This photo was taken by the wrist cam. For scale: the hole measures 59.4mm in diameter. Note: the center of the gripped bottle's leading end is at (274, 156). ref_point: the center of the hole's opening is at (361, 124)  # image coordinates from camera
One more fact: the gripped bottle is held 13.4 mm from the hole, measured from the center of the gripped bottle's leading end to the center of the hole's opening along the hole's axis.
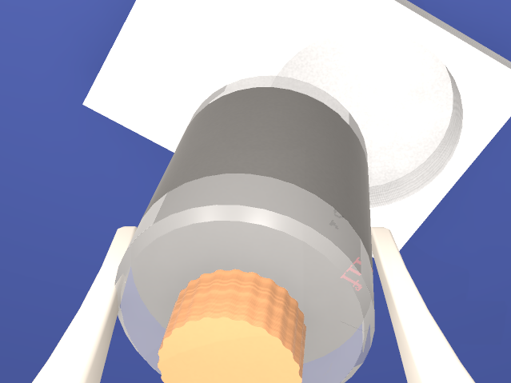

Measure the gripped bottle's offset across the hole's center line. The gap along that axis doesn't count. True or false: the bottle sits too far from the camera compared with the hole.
True

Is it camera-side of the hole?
No.

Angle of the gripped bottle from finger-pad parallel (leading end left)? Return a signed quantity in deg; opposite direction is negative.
-8

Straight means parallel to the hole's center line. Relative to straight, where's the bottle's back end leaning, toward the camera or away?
It's leaning away from the camera.

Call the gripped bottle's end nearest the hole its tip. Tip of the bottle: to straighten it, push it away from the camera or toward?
Away

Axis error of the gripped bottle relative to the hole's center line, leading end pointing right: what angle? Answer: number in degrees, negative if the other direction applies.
5

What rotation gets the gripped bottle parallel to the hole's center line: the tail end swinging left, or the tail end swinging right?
Right

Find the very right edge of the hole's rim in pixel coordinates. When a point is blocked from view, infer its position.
(462, 115)

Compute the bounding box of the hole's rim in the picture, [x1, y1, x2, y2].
[263, 30, 462, 208]

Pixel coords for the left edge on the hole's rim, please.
(263, 132)

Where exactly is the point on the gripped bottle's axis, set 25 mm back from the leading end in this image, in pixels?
(263, 207)

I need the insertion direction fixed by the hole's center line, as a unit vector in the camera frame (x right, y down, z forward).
[0.07, -0.37, 0.93]

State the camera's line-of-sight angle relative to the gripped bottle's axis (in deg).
31 deg

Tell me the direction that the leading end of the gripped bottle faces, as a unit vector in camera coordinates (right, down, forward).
[0.15, -0.40, 0.90]

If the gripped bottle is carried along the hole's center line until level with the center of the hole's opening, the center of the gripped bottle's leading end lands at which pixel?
(275, 135)
